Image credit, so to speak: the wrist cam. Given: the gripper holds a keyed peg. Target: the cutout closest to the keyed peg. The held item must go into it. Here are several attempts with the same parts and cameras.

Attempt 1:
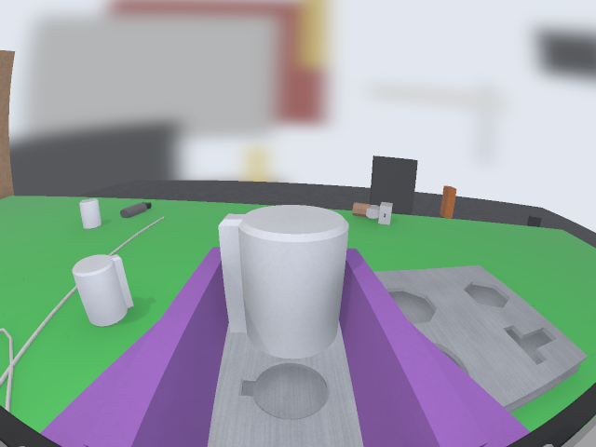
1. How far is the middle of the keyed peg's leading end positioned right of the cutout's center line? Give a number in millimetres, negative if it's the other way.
0.0

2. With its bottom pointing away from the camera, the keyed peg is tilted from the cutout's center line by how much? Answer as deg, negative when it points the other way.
0

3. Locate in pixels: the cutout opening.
[290, 387]

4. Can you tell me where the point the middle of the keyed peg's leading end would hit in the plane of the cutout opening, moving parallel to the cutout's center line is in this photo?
[290, 387]

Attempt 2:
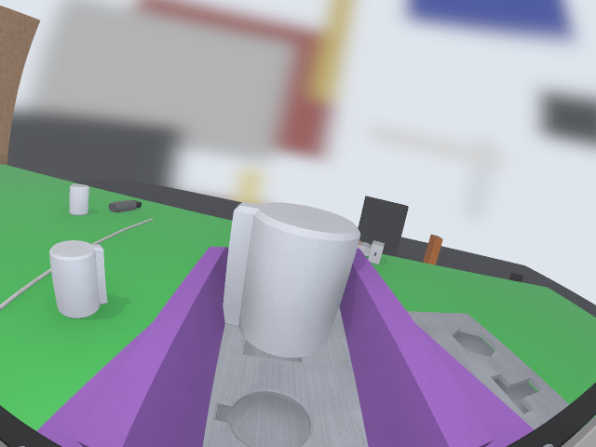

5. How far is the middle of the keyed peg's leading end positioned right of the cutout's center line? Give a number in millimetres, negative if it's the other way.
-2.4

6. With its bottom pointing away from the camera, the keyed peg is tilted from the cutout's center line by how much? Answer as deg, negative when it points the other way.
4

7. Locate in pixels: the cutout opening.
[271, 418]

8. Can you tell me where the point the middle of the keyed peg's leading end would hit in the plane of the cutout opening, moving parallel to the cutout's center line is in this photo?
[268, 397]

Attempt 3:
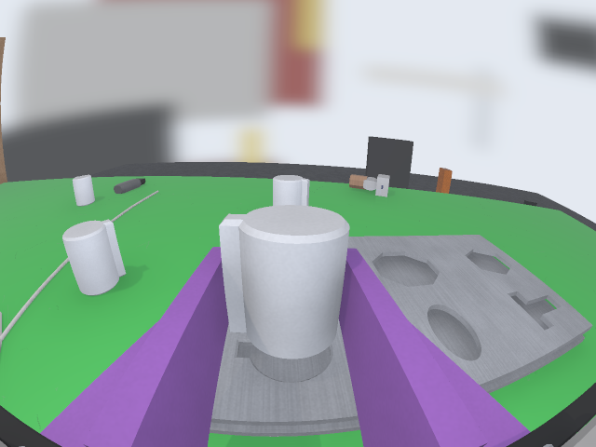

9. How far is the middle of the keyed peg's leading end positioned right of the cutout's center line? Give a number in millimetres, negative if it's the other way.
0.1

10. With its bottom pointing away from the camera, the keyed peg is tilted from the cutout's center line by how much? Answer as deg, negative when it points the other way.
-3

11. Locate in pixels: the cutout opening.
[290, 348]

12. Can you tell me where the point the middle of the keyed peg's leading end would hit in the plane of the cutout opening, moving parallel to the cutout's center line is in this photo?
[290, 355]

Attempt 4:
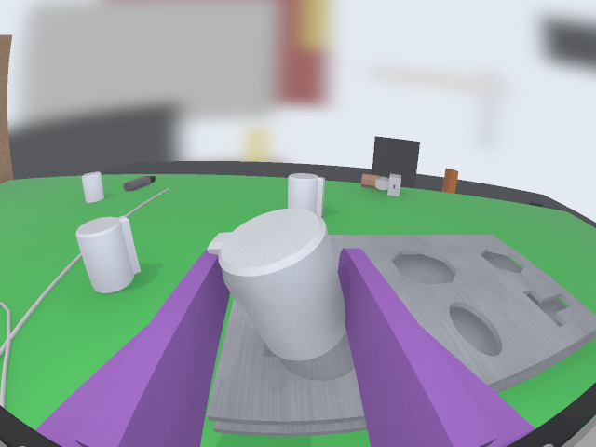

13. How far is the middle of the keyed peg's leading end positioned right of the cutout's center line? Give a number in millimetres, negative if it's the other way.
-4.9

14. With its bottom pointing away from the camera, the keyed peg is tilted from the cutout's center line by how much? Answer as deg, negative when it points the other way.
9

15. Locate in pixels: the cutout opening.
[319, 346]

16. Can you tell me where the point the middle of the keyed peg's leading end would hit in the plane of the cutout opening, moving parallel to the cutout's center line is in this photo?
[304, 346]
